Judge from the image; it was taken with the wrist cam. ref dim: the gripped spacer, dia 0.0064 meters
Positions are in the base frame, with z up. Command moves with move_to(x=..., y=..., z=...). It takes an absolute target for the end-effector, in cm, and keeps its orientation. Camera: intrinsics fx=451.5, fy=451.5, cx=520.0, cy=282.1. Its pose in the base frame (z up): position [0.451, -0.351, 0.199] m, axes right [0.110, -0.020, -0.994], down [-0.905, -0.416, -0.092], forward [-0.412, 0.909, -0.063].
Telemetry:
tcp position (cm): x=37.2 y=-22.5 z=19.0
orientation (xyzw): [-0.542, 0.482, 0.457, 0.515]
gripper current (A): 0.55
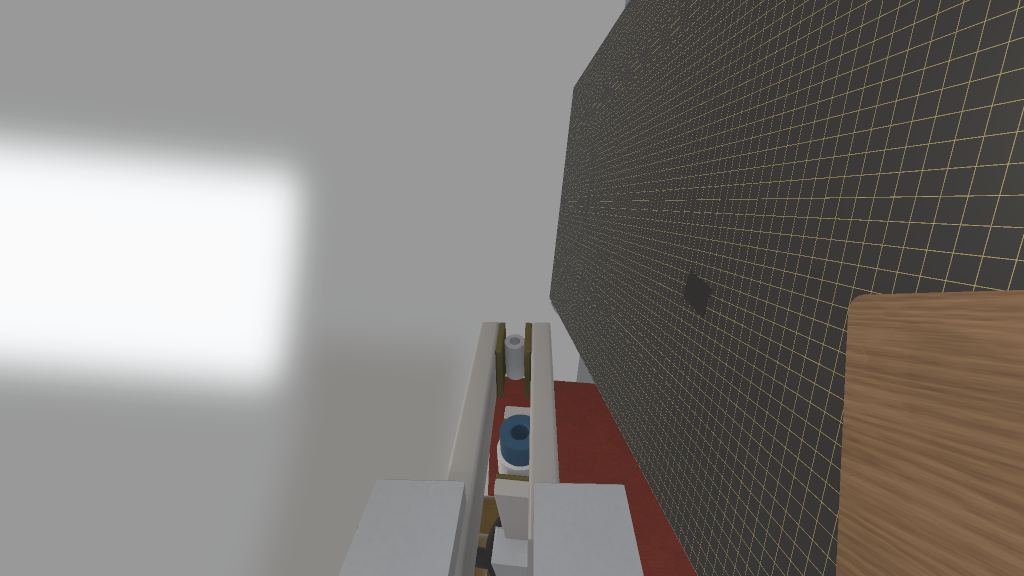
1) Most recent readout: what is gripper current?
0.55 A
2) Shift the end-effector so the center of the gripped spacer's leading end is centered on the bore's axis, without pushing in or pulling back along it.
move_to(x=37.4, y=-21.8, z=18.9)
